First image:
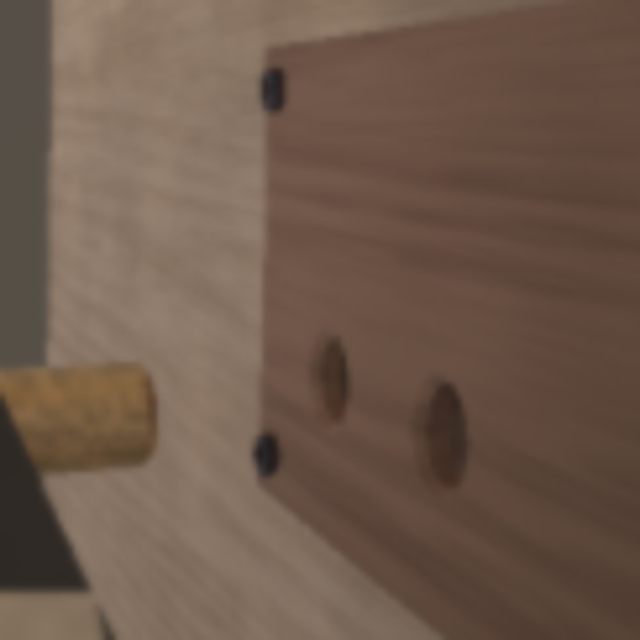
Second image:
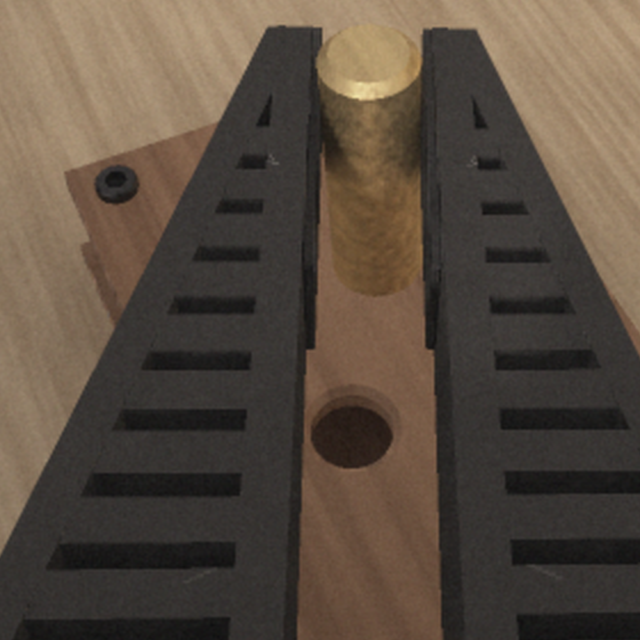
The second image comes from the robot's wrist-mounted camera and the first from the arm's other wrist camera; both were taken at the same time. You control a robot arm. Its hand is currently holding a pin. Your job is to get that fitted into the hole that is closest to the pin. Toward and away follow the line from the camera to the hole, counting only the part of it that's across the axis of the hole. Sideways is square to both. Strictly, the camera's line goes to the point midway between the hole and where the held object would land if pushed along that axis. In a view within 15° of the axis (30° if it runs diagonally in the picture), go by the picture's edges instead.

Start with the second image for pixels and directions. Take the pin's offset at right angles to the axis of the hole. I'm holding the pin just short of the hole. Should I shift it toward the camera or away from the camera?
I should shift it toward the camera.

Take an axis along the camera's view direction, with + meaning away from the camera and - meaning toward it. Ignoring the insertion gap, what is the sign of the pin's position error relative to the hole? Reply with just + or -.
+

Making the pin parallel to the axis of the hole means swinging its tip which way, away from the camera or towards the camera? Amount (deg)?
0°

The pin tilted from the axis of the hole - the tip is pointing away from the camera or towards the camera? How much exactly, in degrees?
0°
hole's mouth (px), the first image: (439, 437)
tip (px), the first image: (149, 413)
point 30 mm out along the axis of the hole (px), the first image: (112, 466)
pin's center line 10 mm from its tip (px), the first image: (32, 421)
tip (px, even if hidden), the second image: (377, 265)
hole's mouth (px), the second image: (352, 427)
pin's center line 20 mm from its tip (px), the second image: (372, 139)
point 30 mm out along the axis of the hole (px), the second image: (352, 275)
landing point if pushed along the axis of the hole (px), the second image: (374, 398)
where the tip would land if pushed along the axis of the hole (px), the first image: (430, 390)
